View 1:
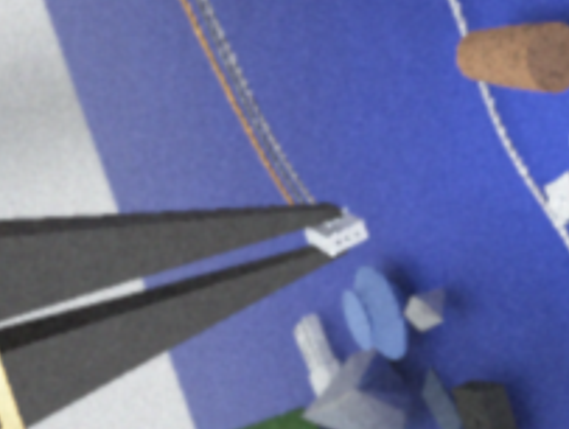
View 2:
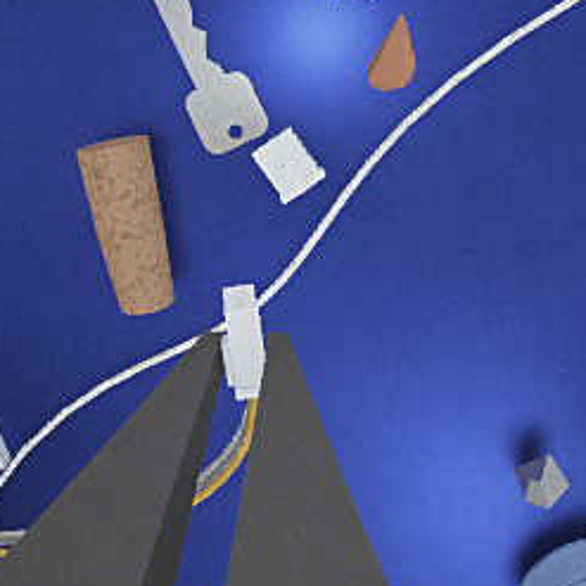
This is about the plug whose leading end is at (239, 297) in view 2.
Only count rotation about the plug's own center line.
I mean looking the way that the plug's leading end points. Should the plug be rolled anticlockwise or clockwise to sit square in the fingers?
Anticlockwise
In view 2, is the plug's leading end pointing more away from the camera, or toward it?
Toward
